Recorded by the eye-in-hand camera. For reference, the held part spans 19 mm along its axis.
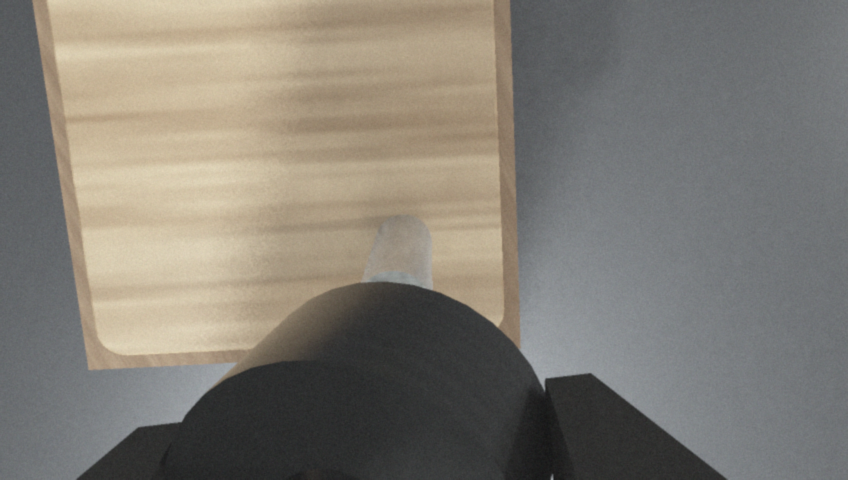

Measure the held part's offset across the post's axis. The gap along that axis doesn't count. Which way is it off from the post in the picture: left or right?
Right
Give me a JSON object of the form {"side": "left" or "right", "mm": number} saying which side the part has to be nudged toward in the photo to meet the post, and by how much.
{"side": "left", "mm": 2.6}
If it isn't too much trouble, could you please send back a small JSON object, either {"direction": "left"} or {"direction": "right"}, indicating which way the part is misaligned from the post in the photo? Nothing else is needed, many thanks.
{"direction": "right"}
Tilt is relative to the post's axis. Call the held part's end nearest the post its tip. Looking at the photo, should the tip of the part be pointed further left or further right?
It should be pointed further left.
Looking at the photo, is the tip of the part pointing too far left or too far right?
It's pointing too far right.
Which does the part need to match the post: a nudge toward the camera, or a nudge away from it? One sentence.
It needs a nudge away from the camera.
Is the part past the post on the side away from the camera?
No
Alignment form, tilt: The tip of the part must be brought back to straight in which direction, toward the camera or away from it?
The tip must be brought back 8° away from the camera.
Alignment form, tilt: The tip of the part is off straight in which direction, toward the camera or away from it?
The tip is off straight by 8° toward the camera.
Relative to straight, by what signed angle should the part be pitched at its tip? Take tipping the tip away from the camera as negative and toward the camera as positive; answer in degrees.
-8°
